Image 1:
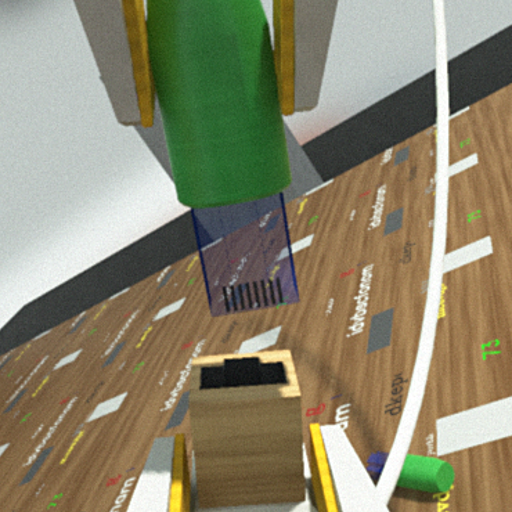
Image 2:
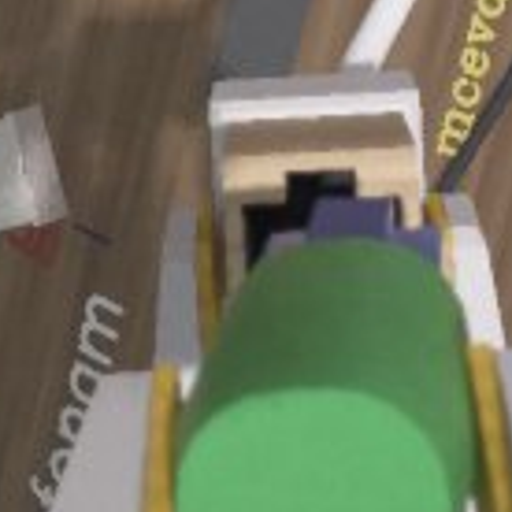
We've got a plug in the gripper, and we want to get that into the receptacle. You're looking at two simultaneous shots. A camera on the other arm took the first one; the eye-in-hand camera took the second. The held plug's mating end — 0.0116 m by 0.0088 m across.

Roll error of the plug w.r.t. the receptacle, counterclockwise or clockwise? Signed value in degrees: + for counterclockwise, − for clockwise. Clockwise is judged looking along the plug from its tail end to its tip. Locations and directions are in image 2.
1
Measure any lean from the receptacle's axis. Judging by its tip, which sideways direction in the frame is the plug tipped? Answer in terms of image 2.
Right
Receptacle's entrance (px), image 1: (242, 375)
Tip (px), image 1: (254, 301)
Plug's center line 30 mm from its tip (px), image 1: (214, 73)
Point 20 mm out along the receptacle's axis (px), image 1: (231, 236)
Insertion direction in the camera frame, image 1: [0.08, 0.95, 0.29]
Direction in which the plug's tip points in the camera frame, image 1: [0.18, 0.94, 0.29]
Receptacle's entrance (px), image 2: (323, 245)
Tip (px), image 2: (360, 276)
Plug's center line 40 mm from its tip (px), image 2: (312, 504)
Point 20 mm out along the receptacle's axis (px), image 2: (330, 320)
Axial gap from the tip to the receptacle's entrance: 10.6 mm
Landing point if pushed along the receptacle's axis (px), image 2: (354, 240)
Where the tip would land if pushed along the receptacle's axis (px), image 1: (259, 373)
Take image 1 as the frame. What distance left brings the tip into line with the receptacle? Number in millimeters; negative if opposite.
2.3
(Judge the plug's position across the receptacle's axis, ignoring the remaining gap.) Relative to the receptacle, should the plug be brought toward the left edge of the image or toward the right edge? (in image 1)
It should be brought toward the left edge.
